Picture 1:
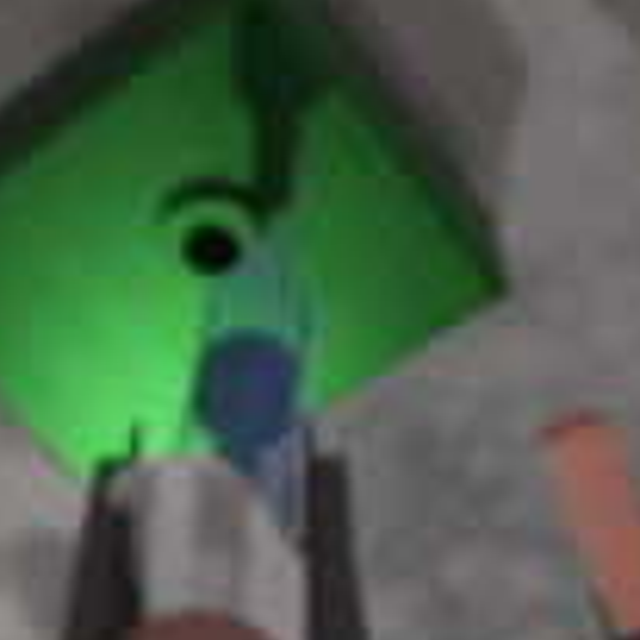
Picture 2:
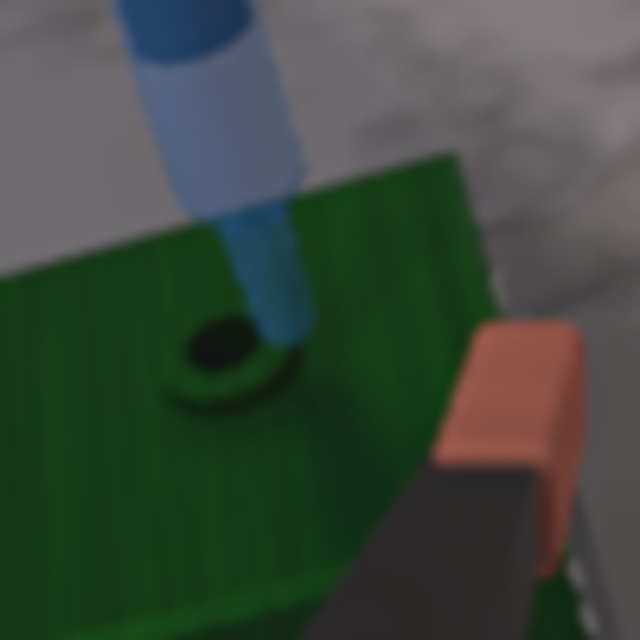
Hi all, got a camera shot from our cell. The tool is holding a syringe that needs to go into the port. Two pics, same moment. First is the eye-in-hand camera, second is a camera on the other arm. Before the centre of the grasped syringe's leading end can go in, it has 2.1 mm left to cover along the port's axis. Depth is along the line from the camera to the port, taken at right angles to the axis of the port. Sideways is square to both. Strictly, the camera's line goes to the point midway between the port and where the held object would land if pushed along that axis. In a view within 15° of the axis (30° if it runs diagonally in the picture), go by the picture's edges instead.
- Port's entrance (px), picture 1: (211, 250)
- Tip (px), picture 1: (268, 247)
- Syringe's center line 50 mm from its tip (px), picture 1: (230, 497)
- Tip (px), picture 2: (289, 327)
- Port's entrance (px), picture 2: (223, 343)
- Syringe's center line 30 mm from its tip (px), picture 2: (189, 21)
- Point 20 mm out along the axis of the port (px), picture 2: (153, 166)
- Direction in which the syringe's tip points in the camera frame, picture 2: [0.15, 0.83, 0.54]
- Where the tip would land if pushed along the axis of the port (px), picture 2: (295, 345)
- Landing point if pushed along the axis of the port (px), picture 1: (268, 237)
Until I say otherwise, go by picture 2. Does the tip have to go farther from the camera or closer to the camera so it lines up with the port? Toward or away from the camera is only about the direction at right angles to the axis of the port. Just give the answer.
Farther
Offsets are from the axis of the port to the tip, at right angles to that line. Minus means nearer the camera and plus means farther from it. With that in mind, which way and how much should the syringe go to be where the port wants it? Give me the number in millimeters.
+3 mm
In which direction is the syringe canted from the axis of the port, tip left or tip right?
Left
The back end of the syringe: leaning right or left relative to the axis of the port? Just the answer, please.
Right
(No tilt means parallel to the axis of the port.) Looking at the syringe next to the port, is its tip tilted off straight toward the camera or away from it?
Its tip is tilted off toward the camera.
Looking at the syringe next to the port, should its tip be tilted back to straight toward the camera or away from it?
Its tip should be tilted back away from the camera.
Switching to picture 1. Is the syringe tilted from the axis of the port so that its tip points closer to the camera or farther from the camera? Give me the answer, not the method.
Farther
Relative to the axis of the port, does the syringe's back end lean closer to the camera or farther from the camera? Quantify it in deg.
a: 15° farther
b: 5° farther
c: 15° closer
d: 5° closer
d
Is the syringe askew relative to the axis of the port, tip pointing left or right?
Right
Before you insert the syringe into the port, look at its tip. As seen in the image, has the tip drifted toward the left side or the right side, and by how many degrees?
The right side, 4 degrees
